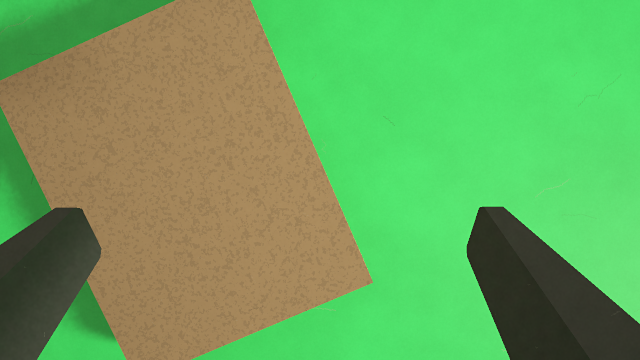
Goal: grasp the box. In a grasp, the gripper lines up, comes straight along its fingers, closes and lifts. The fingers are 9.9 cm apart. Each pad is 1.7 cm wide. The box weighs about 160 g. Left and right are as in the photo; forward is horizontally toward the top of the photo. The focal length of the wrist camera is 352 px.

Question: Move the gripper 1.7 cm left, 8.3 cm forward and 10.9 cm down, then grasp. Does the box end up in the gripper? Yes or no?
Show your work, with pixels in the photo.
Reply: Open fingertips: (182, 38) and (361, 37)
Their height above the table: 0.9 cm
Way in: a finger hits the box at (170, 62).
Answer: No
